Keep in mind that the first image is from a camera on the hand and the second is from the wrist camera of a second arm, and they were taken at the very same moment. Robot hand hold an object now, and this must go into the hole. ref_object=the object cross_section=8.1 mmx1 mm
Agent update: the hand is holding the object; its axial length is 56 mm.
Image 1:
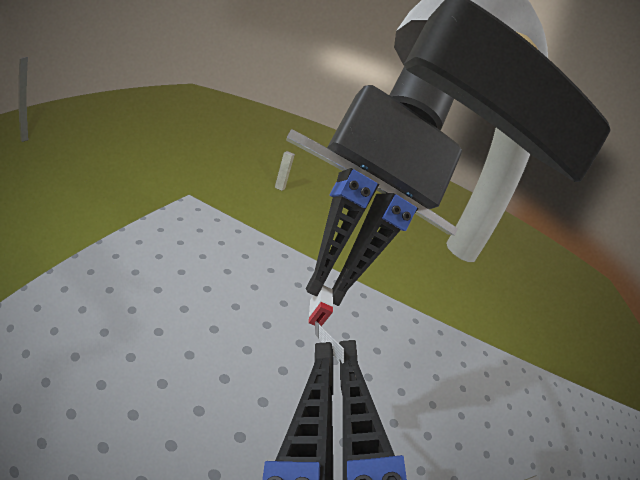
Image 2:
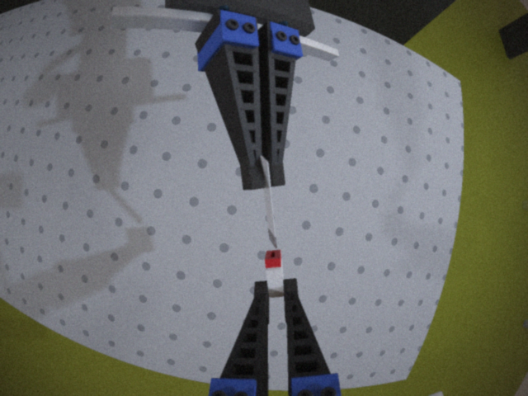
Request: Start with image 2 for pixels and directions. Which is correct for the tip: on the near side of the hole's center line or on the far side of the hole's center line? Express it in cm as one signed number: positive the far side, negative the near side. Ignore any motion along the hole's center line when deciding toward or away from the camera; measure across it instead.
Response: 0.49

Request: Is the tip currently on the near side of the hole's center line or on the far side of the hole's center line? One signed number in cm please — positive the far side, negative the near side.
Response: 0.49

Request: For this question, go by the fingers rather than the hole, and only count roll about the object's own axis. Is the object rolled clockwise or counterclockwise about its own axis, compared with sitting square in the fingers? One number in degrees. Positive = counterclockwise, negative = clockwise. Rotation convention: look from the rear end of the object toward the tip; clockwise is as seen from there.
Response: -6.0

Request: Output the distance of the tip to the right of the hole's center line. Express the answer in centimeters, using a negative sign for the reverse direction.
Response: 0.08

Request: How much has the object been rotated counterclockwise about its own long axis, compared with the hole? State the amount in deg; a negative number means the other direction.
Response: 26.4

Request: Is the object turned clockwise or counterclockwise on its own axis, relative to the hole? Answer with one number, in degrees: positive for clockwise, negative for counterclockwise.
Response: -26.4

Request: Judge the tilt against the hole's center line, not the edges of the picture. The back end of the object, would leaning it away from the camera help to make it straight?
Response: Yes

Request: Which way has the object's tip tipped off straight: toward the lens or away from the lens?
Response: Away from the lens, by 34.1°.
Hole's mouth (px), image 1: (320, 317)
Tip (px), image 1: (315, 328)
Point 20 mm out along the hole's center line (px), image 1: (319, 342)
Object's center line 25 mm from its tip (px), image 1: (325, 338)
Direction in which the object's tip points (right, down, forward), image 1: [-0.22, 0.06, 0.97]
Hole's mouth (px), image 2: (273, 254)
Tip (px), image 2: (273, 243)
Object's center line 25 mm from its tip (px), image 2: (269, 211)
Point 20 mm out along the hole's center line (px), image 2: (268, 219)
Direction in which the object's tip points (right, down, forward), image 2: [0.10, 0.77, 0.63]
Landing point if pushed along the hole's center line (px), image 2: (274, 251)
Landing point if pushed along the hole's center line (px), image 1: (316, 322)

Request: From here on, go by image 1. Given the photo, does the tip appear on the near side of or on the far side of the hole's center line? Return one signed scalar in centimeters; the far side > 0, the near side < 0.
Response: 0.42

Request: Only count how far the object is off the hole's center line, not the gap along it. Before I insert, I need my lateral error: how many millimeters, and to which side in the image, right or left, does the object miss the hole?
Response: 2.6 mm, left

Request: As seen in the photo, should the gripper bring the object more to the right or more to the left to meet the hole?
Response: It should bring it more to the right.
